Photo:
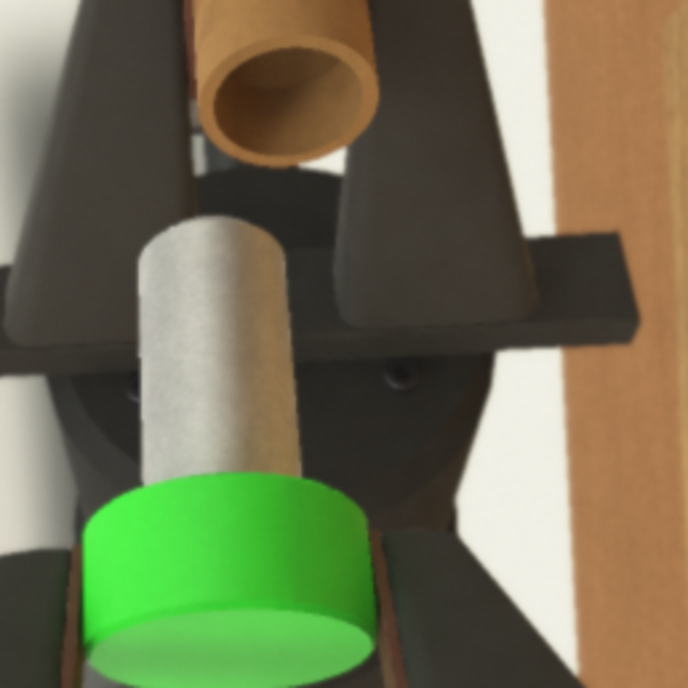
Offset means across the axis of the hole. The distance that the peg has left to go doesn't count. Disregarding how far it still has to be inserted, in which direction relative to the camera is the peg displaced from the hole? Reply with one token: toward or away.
away

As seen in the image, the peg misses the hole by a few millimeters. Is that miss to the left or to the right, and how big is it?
To the left, 7.6 mm

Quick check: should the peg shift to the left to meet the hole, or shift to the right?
It should shift to the right.
